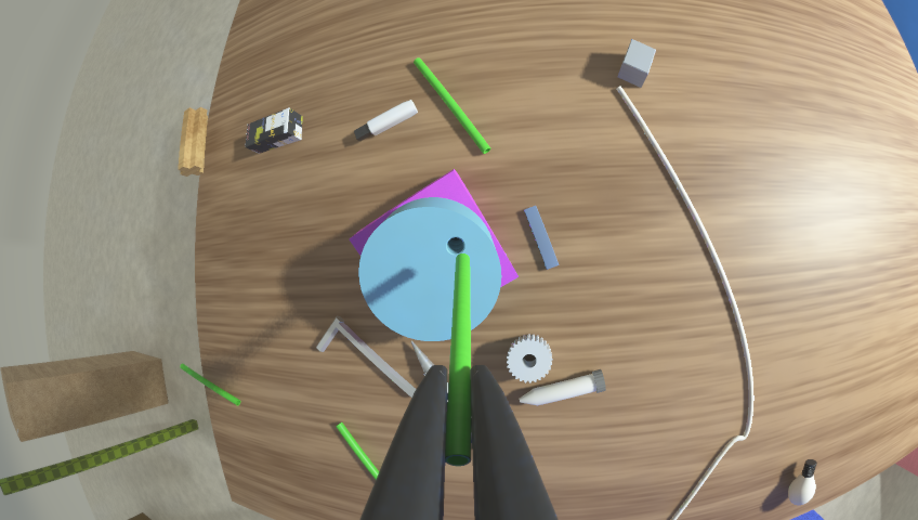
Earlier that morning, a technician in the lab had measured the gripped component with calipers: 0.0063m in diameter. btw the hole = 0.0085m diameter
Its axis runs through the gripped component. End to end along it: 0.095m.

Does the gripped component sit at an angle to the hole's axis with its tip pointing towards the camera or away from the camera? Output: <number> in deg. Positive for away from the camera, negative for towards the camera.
-12
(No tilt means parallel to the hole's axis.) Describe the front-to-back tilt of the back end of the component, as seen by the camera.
Leaning away from the camera
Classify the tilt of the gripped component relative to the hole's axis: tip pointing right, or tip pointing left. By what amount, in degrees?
1° right
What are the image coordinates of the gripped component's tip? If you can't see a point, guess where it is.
[462, 259]
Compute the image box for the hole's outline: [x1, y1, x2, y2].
[446, 237, 463, 254]
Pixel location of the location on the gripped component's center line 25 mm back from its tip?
[462, 292]
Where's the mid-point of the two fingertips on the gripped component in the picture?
[459, 377]
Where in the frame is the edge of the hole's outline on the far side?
[455, 254]
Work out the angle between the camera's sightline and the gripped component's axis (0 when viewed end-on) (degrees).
30
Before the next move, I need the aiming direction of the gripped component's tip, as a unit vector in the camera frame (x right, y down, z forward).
[0.02, -0.49, 0.87]
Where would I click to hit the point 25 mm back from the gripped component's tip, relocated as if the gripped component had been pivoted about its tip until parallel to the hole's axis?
[463, 279]
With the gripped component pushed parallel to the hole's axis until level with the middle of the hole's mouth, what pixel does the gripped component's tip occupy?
[462, 246]
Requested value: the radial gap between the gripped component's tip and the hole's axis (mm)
3.5
